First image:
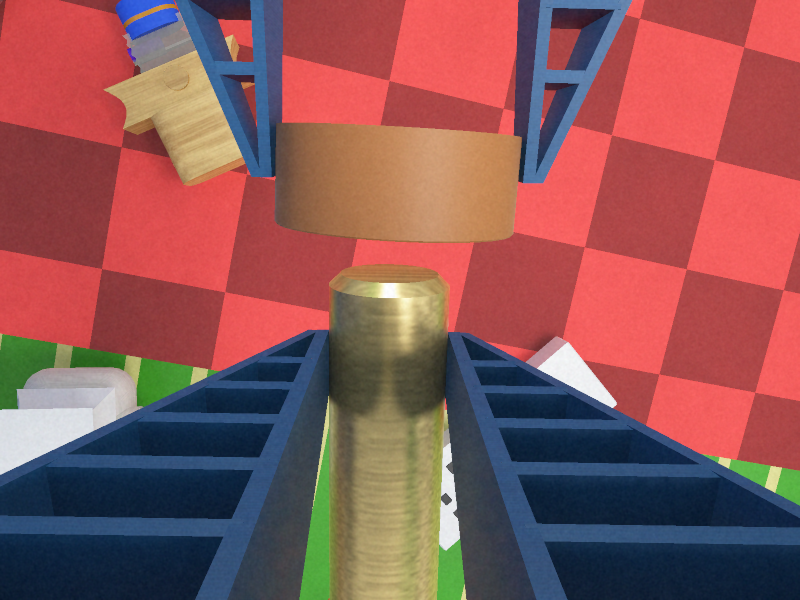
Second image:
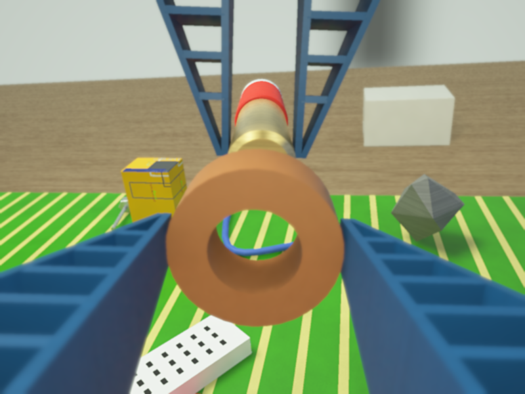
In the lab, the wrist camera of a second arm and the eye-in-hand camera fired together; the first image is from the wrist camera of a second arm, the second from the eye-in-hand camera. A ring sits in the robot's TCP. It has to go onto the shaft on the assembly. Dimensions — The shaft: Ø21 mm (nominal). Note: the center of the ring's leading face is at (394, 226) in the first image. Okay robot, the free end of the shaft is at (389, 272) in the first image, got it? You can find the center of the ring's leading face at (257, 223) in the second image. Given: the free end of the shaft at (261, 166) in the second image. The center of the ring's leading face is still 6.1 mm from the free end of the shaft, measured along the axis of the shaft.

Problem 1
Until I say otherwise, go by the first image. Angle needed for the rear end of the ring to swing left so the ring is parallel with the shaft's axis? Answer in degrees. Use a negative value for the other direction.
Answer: 2

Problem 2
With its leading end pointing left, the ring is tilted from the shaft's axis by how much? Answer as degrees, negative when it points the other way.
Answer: 2

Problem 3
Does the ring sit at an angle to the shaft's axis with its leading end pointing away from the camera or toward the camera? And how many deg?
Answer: toward, 1°

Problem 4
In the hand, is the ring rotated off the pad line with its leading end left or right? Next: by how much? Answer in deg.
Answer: left, 2°

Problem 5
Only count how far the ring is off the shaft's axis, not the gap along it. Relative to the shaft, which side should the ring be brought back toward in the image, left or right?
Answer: Left

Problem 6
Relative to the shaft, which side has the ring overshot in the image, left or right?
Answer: Right

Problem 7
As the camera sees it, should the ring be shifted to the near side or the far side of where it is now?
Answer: the near side
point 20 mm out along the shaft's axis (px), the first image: (392, 154)
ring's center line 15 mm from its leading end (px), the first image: (398, 147)
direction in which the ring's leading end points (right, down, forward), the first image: [-0.06, 0.98, 0.21]
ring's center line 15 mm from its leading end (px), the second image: (254, 248)
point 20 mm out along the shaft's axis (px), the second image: (261, 189)
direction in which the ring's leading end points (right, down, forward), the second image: [0.03, -0.37, 0.93]
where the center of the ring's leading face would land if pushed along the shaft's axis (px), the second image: (257, 215)
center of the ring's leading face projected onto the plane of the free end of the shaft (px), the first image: (393, 257)

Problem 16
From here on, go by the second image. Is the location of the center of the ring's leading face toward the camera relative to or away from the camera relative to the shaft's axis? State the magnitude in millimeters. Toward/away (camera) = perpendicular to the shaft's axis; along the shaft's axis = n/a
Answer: away, 15.6 mm

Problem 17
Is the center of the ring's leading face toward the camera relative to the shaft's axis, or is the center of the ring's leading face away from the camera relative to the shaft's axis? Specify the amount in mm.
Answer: away, 15.6 mm
